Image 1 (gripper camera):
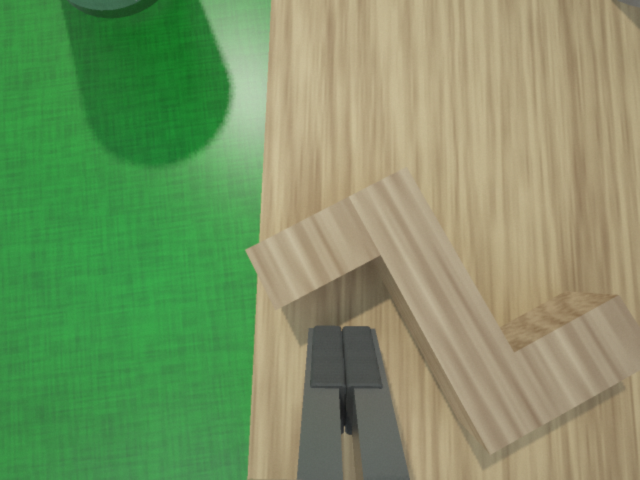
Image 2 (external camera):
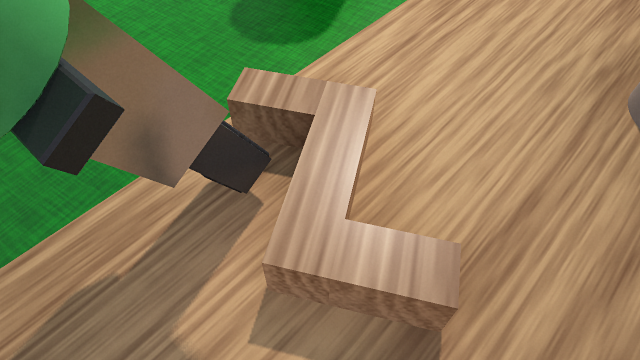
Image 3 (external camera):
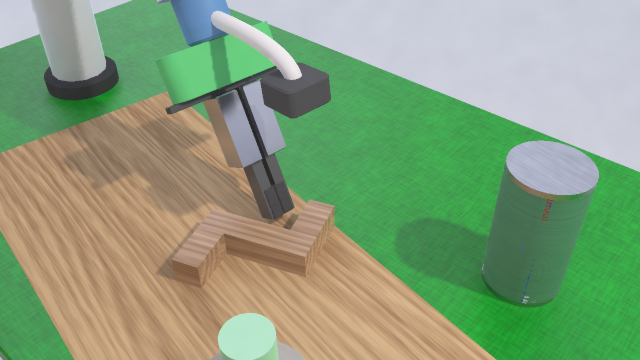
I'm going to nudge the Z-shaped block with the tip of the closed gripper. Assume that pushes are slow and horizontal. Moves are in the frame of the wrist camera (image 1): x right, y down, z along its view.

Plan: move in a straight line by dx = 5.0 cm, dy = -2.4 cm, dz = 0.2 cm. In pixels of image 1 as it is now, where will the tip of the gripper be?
[463, 289]

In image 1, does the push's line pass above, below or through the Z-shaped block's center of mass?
Through it

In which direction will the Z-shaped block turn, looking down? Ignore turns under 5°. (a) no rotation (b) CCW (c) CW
a
